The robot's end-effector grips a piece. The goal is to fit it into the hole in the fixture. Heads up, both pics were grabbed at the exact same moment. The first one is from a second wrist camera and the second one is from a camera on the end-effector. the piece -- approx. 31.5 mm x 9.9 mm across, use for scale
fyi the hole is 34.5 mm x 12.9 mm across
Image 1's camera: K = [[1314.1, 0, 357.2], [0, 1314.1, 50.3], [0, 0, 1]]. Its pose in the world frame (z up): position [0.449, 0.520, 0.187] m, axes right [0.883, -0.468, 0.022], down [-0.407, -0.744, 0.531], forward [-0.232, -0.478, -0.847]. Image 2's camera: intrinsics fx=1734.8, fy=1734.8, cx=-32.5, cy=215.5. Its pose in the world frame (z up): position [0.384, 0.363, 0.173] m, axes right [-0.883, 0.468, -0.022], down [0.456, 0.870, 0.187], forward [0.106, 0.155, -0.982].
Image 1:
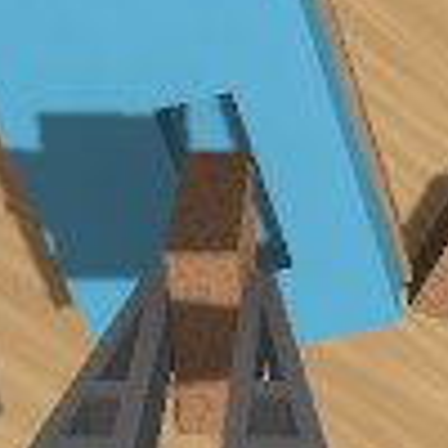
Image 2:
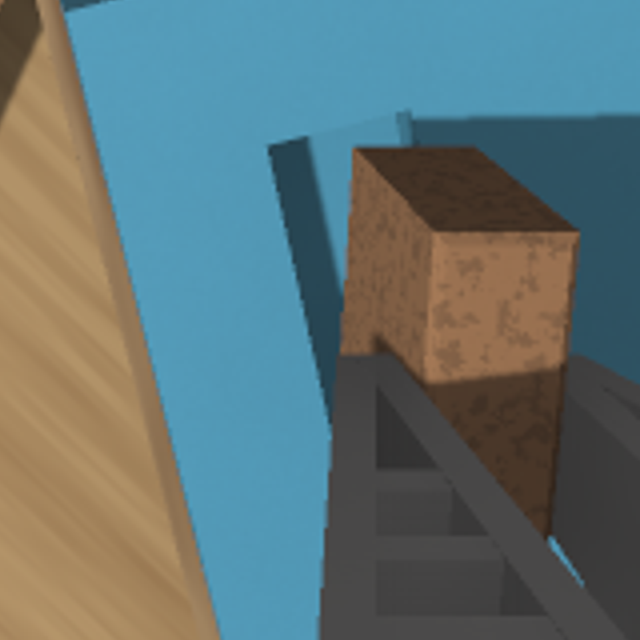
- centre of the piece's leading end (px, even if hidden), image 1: [223, 234]
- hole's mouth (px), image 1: [225, 191]
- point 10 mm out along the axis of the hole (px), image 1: [220, 227]
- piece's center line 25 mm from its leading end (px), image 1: [206, 339]
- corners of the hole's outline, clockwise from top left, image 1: [152, 110], [232, 91], [294, 267], [219, 283]
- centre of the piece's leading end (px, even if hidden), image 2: [398, 324]
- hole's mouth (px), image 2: [376, 307]
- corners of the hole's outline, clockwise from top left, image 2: [266, 146], [410, 109], [481, 461], [344, 493]
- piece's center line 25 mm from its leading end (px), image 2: [482, 439]
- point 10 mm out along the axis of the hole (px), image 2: [403, 345]
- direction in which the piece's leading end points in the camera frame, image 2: [0.00, -0.27, 0.96]
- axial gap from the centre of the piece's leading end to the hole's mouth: 9 mm
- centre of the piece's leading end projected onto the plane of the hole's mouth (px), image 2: [373, 289]
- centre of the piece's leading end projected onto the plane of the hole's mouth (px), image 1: [228, 199]
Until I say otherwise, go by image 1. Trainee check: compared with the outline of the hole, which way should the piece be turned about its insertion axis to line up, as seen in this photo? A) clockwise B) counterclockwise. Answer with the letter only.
B
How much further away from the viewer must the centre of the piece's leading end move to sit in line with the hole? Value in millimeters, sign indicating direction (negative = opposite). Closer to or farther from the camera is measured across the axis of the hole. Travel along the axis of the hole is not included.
-2
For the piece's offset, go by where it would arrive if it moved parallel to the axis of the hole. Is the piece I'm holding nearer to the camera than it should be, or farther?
It's farther than it should be.
